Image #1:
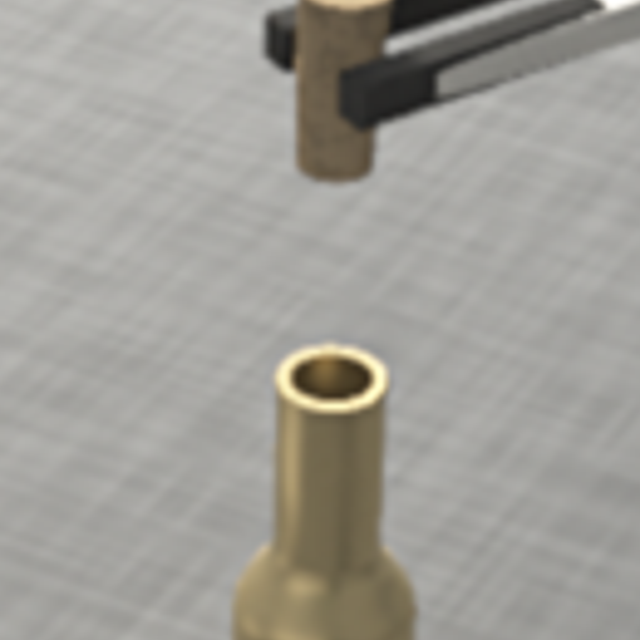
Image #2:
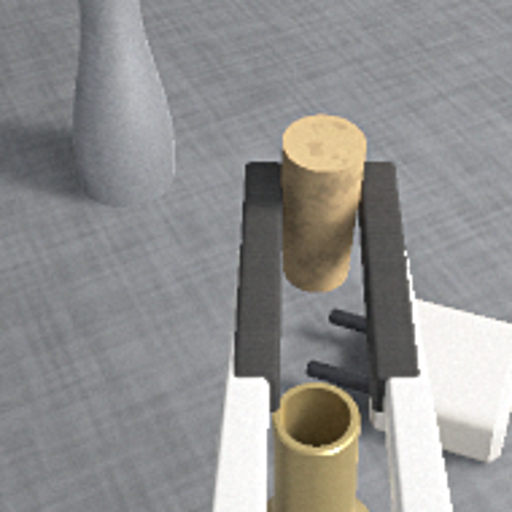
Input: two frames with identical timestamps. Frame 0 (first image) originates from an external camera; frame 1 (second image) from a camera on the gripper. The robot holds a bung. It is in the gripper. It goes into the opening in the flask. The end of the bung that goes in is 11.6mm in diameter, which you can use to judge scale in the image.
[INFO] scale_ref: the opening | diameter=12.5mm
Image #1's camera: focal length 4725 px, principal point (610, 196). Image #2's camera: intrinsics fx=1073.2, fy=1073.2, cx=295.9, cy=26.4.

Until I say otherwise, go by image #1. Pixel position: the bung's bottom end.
(334, 165)
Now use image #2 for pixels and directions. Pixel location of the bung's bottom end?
(315, 267)
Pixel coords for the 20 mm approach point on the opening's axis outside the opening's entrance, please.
(317, 338)
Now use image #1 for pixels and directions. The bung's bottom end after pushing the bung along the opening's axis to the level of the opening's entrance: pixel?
(327, 382)
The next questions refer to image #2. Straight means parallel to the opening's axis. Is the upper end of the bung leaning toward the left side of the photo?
No
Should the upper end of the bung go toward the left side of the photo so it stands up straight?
Yes
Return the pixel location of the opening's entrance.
(316, 416)
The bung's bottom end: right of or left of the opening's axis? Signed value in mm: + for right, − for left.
-0.5
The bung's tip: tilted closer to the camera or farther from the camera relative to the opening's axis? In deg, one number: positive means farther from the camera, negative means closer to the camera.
3
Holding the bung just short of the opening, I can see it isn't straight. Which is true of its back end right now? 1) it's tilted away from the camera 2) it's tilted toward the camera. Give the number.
2
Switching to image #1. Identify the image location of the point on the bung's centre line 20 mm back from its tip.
(342, 32)
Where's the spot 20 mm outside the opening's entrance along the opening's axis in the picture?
(335, 257)
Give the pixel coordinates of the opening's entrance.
(332, 378)
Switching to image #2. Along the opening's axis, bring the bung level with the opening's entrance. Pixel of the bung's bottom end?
(313, 411)
